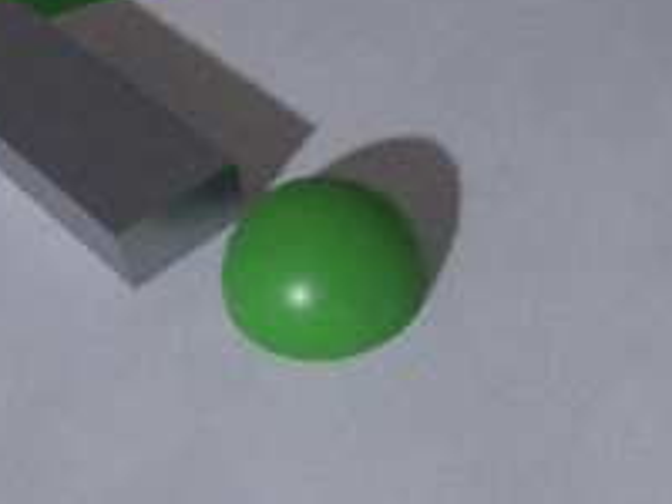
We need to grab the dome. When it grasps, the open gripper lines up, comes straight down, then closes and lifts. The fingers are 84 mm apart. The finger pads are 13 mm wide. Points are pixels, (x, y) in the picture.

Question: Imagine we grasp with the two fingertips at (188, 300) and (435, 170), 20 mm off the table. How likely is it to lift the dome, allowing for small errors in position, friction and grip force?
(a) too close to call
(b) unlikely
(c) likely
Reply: b
